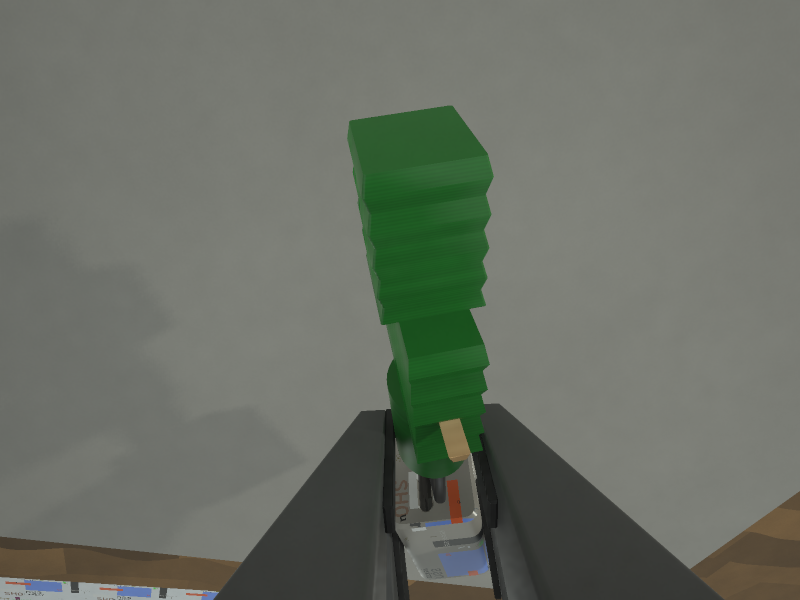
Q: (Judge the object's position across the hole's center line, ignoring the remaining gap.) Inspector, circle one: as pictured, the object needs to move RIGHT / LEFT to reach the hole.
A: Left
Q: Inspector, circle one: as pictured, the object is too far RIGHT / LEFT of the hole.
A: Right
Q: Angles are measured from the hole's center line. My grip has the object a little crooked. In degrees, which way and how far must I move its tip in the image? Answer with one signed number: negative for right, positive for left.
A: -7°
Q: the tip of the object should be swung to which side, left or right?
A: right
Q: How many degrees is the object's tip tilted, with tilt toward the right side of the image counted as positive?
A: -7°
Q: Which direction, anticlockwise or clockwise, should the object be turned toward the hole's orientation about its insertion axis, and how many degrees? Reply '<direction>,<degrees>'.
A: clockwise,9
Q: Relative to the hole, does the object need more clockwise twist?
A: Yes.
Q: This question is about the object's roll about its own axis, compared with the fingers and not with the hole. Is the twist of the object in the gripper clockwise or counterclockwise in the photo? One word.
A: counterclockwise
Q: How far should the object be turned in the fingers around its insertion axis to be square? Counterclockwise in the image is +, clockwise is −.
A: -9°
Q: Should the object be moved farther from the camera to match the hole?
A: Yes
